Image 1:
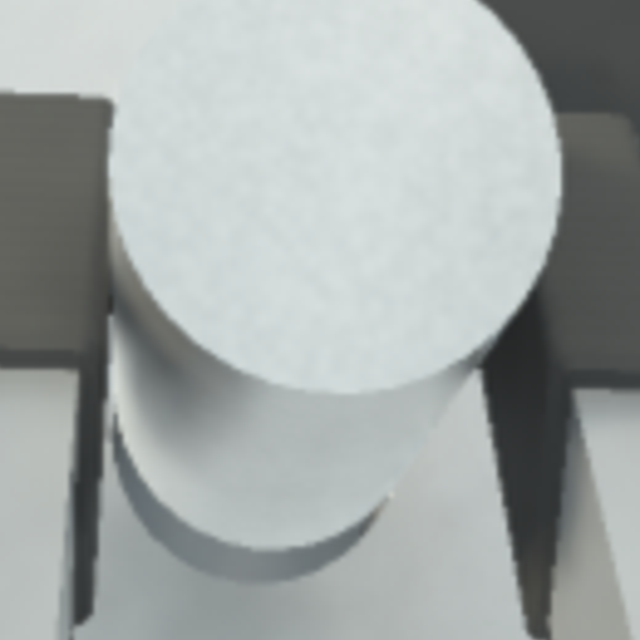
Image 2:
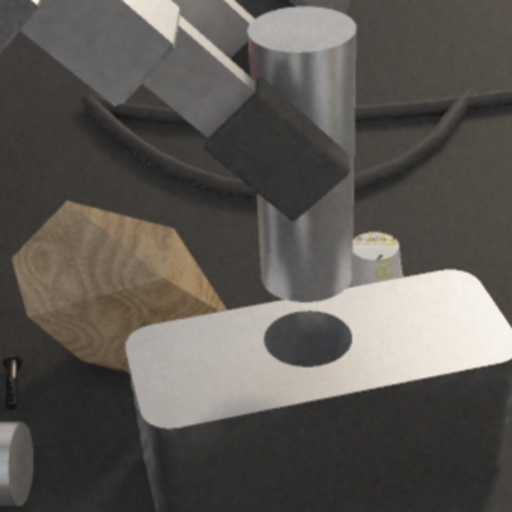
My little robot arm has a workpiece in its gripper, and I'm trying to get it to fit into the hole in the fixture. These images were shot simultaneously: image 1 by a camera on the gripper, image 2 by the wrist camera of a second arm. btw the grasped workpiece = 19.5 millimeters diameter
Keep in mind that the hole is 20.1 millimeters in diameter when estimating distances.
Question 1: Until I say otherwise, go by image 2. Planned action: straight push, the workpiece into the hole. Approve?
Yes. It's lined up and straight, so push it straight in.
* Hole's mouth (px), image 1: (256, 429)
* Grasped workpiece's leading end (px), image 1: (269, 384)
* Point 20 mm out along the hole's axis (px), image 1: (271, 377)
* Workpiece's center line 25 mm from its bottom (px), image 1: (293, 302)
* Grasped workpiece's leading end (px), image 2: (306, 274)
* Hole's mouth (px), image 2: (308, 338)
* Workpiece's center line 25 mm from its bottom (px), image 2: (304, 172)
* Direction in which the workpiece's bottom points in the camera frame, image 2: [0.04, 0.74, 0.67]
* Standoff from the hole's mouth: 18 mm
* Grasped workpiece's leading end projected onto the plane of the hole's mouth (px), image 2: (308, 338)
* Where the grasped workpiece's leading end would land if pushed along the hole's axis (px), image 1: (256, 429)

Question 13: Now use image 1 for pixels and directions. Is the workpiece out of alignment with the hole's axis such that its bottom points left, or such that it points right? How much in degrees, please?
0°
